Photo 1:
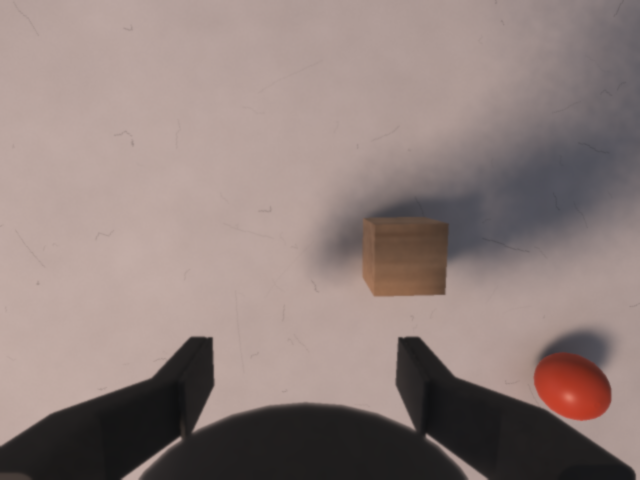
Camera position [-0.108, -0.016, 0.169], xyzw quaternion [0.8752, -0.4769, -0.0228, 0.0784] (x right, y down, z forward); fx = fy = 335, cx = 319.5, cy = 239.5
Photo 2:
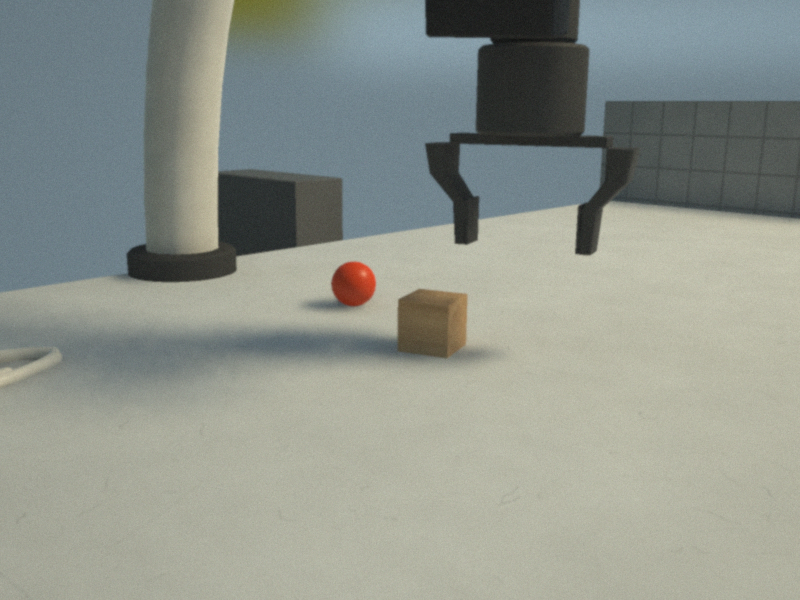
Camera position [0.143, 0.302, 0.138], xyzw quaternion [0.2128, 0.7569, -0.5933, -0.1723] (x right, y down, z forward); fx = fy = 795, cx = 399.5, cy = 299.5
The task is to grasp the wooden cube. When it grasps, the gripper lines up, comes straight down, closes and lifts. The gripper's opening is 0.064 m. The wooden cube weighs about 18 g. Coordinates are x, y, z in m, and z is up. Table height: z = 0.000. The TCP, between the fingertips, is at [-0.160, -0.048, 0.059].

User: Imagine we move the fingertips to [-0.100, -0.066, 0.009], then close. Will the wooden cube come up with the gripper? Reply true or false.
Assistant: true
